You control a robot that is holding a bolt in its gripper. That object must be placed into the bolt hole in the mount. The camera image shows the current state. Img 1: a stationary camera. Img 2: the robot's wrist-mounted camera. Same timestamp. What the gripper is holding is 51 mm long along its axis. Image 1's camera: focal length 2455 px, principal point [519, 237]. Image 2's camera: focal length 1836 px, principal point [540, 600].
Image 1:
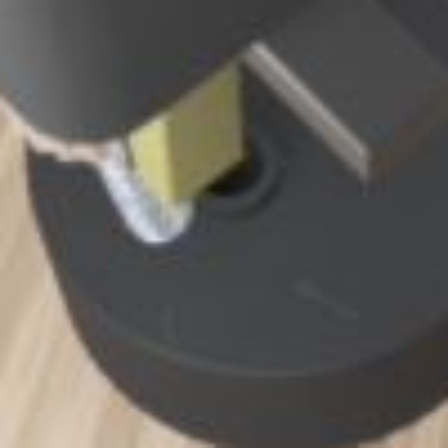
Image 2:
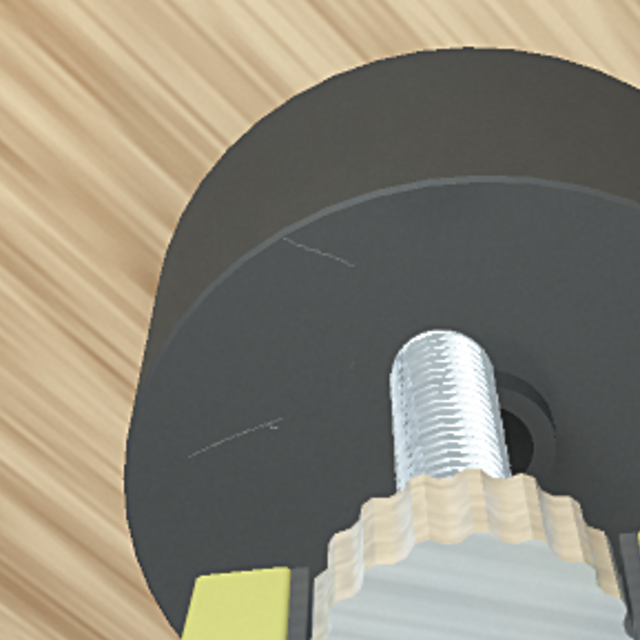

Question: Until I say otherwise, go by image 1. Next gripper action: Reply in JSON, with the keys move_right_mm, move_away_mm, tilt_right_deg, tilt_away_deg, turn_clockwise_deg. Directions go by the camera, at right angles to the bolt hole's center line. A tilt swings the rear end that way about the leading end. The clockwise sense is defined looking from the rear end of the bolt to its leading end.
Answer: {"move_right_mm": 10.9, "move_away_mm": 9.3, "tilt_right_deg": 6, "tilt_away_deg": 1, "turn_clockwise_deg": 0}
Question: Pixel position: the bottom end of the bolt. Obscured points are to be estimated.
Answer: [160, 211]
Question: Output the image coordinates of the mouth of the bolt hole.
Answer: [227, 164]
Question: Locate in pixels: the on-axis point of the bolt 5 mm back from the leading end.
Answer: [153, 196]
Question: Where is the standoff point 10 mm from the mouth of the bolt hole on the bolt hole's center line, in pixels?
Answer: [222, 133]
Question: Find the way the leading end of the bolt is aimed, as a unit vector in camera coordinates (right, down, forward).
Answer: [0.07, 0.40, 0.91]
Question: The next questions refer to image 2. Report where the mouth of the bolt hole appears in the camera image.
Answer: [482, 449]
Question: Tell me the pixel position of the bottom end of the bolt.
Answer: [441, 374]
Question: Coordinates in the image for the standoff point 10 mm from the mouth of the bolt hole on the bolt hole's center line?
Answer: [486, 504]
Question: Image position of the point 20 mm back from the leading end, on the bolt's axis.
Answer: [452, 473]
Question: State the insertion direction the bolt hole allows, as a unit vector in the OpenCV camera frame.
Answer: [-0.07, -0.61, 0.79]
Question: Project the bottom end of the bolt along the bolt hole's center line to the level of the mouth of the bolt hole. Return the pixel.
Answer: [439, 334]
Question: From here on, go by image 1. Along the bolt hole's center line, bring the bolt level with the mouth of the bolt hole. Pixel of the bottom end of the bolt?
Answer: [166, 235]
